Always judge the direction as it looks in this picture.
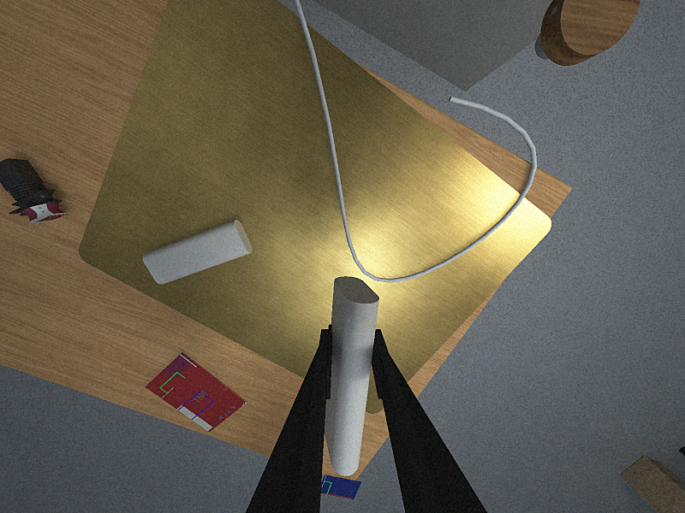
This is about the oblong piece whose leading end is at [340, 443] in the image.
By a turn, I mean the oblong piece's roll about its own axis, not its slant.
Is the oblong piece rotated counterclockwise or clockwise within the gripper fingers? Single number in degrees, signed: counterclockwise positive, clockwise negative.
15.3
